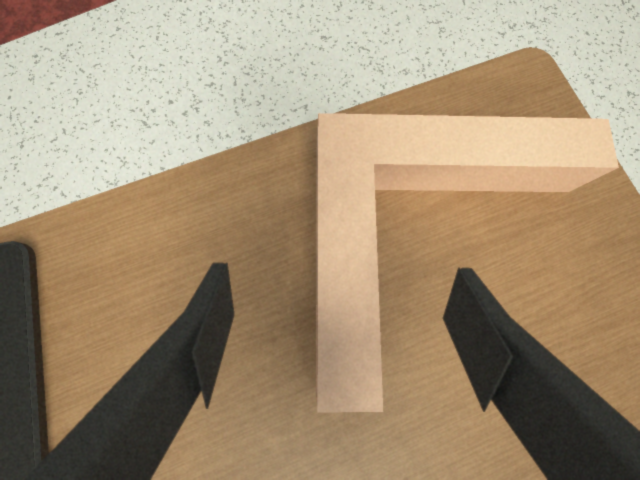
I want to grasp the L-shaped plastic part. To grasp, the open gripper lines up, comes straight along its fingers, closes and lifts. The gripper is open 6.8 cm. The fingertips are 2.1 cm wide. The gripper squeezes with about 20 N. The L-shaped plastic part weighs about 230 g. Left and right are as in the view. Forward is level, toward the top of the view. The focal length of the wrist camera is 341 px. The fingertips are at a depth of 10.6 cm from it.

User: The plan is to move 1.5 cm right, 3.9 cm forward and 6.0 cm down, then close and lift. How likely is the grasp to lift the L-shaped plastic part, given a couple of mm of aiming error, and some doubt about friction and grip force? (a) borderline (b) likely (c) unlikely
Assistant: b

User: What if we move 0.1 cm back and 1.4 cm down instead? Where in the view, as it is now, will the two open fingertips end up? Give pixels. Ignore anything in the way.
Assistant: (240, 294) and (435, 298)

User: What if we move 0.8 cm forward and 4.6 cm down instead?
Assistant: (255, 279) and (407, 282)

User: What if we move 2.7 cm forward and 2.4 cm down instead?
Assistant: (249, 226) and (419, 230)
